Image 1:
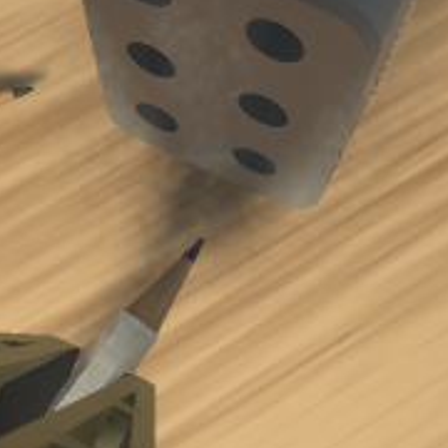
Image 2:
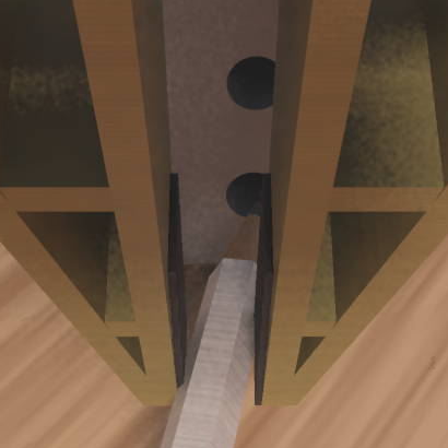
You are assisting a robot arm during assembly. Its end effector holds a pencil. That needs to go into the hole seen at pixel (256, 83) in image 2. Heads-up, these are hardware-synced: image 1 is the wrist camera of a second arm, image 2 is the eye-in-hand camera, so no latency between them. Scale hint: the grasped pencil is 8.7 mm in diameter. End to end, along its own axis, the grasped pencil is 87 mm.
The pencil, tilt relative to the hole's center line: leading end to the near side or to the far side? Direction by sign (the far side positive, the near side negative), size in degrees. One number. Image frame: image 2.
0

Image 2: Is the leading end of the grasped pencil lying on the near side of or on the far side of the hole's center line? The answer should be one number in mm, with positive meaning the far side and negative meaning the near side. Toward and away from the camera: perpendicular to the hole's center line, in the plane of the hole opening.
7.9

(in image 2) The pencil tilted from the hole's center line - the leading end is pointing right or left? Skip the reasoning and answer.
Right

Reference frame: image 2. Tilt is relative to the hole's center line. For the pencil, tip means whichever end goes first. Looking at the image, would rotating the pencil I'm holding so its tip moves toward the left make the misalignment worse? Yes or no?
No
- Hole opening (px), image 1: [263, 110]
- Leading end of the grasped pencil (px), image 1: [203, 239]
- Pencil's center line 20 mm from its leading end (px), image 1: [137, 326]
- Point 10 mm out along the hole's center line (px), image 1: [239, 157]
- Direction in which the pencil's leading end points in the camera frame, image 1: [0.58, -0.79, 0.17]
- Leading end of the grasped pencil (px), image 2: [258, 203]
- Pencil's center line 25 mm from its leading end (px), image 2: [232, 304]
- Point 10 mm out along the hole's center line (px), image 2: [257, 113]
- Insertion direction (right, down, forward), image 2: [0.00, -0.66, 0.75]
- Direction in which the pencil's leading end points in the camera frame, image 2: [0.17, -0.66, 0.73]
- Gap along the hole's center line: 24.1 mm
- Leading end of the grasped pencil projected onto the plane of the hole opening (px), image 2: [254, 125]
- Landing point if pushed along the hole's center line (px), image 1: [259, 129]

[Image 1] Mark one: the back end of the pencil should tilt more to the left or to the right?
right

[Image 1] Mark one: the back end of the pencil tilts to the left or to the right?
left
